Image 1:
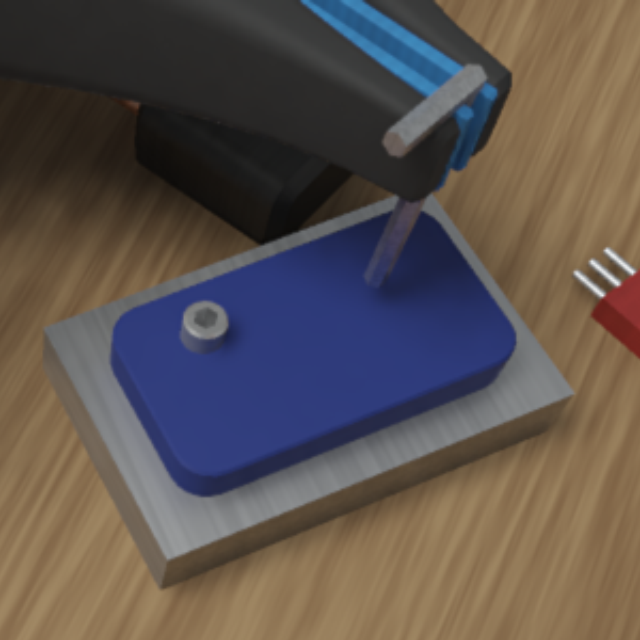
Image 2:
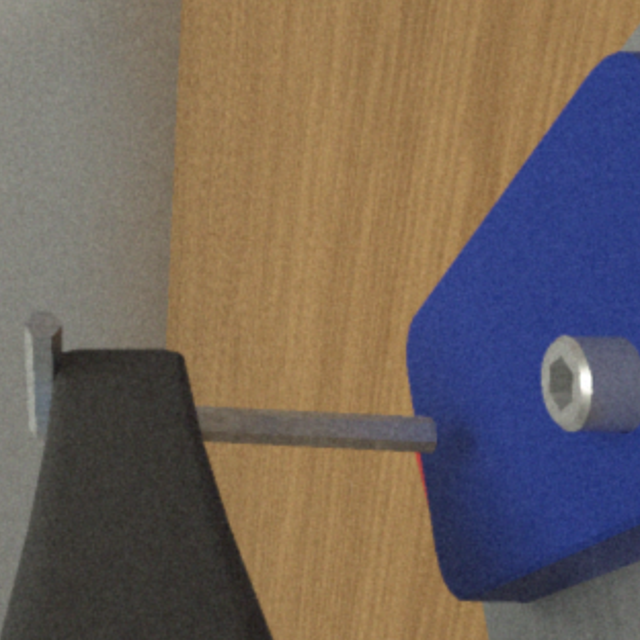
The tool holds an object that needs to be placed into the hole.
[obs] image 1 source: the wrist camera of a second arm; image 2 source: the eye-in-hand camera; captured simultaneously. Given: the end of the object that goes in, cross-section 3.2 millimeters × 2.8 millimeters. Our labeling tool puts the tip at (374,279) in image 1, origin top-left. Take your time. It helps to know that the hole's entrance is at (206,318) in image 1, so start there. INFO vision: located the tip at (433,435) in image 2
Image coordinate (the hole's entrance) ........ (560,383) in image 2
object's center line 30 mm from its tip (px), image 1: (450,118)
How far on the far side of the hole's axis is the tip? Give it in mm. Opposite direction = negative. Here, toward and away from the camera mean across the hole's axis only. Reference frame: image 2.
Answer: +24
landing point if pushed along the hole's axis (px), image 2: (435,435)
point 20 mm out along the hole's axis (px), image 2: (257,377)
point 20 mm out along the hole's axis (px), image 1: (228,217)
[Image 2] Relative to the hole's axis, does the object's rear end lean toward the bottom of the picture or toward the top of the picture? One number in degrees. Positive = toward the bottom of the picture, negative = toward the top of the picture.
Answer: -2
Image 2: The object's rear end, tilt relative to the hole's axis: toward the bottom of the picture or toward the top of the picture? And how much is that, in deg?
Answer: up, 2°
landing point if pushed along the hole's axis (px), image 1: (374,280)
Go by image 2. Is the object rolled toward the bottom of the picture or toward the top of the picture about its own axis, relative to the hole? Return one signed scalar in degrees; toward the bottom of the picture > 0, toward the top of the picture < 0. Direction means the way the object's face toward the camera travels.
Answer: -20
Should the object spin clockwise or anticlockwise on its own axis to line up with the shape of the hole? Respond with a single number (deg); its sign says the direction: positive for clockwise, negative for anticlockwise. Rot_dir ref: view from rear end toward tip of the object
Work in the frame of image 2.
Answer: +20
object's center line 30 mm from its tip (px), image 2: (100,418)
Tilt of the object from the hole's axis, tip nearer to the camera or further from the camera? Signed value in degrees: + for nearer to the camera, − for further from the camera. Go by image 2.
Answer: +1
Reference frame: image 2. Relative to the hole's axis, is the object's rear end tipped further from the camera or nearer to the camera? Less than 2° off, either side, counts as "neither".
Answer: neither
